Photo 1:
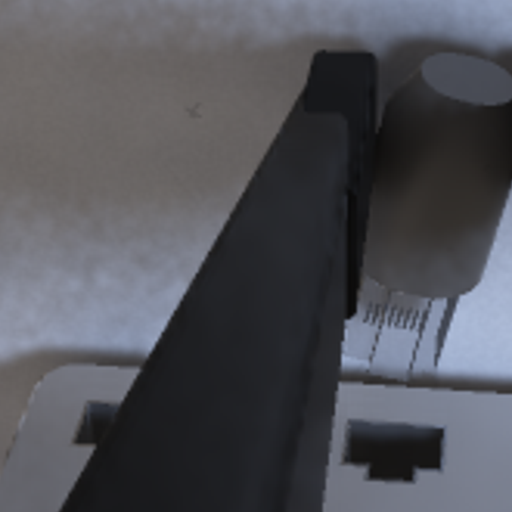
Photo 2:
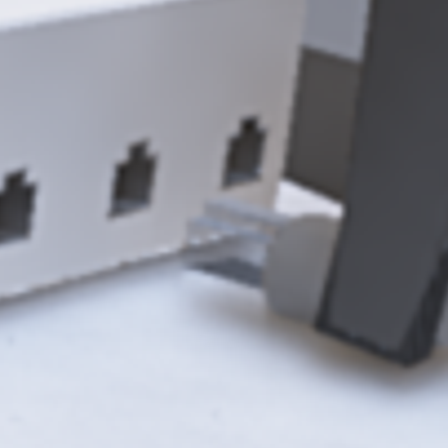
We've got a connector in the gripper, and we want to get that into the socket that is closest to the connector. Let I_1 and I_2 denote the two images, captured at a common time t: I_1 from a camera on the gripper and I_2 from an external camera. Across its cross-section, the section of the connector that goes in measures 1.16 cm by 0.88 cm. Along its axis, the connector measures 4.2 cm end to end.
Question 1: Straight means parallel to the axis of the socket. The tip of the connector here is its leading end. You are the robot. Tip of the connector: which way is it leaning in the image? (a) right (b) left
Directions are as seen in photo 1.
b
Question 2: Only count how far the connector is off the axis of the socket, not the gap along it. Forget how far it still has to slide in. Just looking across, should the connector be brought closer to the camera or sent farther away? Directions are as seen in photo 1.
closer
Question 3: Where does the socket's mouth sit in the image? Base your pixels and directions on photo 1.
[394, 445]
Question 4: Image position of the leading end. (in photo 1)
[389, 347]
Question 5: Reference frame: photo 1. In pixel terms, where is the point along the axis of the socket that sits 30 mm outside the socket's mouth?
[398, 262]
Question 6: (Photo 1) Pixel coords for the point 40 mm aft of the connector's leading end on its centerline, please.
[465, 92]
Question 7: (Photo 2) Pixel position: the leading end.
[210, 238]
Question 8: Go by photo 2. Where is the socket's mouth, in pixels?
[132, 185]
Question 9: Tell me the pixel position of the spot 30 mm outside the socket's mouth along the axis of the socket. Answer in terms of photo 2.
[329, 232]
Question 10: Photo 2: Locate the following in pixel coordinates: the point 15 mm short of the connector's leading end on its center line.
[297, 263]
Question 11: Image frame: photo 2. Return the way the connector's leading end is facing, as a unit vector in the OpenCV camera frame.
[-0.77, -0.29, 0.57]
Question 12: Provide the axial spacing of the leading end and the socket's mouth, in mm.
12.1 mm
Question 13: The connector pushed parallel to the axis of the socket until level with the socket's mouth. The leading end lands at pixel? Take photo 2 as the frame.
[132, 219]
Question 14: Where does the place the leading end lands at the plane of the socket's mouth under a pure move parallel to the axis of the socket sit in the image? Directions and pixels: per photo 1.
[388, 417]
